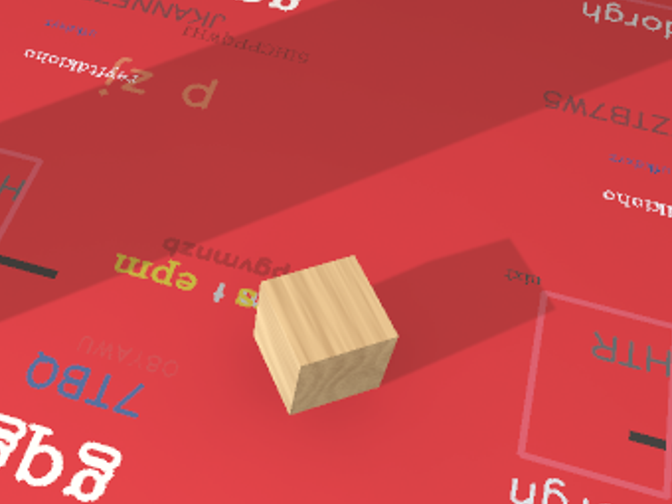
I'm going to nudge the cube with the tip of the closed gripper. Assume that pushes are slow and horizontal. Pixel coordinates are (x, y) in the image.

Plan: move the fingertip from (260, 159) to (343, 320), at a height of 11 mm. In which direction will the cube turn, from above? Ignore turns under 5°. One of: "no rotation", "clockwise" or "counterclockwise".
clockwise
